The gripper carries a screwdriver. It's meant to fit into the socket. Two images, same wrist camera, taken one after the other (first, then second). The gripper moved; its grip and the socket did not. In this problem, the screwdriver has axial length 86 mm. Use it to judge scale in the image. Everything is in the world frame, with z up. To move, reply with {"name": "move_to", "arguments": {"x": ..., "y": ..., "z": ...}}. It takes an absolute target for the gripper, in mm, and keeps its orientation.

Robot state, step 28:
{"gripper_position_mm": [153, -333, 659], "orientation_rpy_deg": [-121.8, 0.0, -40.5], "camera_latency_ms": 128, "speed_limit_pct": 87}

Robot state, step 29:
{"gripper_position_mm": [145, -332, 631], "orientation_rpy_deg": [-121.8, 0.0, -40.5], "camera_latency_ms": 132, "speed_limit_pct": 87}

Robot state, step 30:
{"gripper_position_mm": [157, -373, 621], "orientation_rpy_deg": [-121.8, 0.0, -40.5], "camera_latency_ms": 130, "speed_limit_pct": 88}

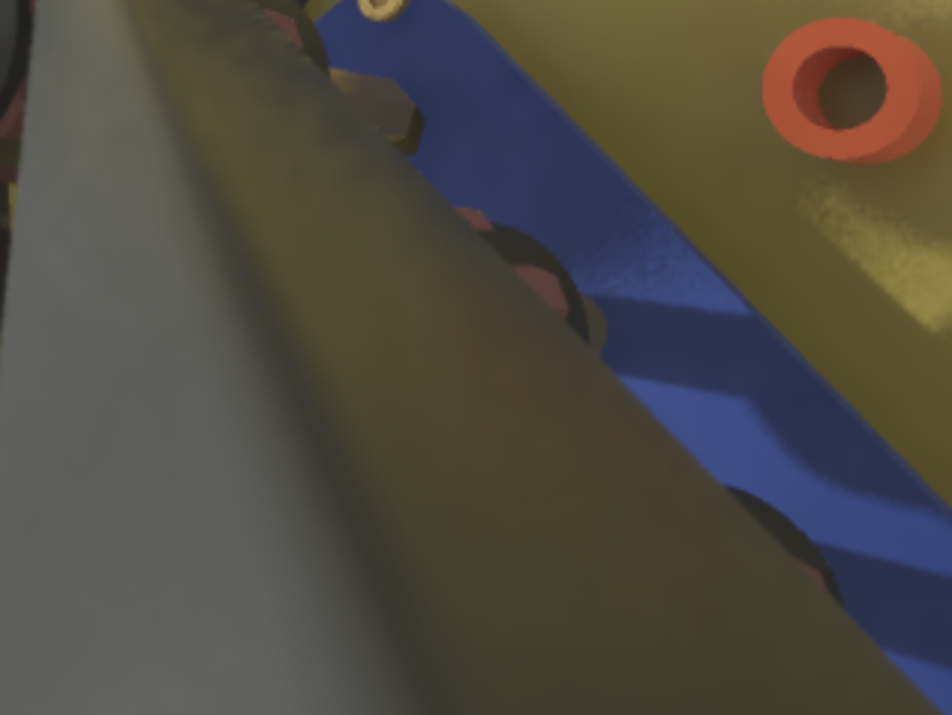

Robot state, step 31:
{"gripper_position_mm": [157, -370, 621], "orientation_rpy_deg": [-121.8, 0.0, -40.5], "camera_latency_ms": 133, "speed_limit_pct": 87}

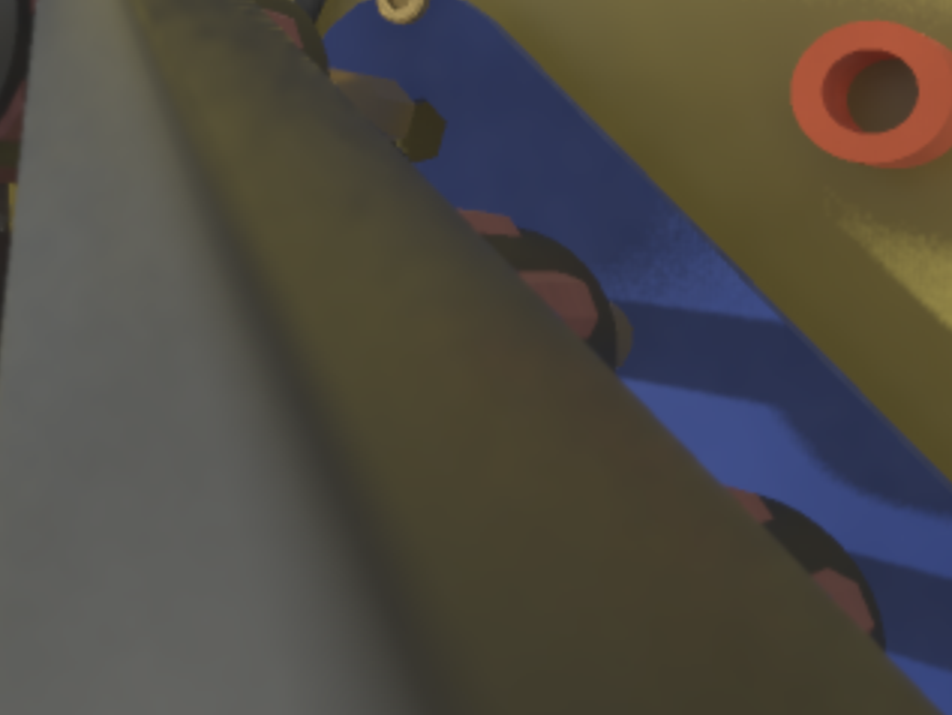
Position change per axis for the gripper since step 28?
[4, -37, -38]
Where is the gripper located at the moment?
[157, -370, 621]
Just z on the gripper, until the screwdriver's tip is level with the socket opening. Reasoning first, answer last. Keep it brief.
Now at [157, -370, 621]
Move by [0, 0, -1]
x: 157 + 0 = 157
y: -370 + 0 = -370
z: 621 - 1 = 620
=> {"name": "move_to", "arguments": {"x": 157, "y": -370, "z": 620}}
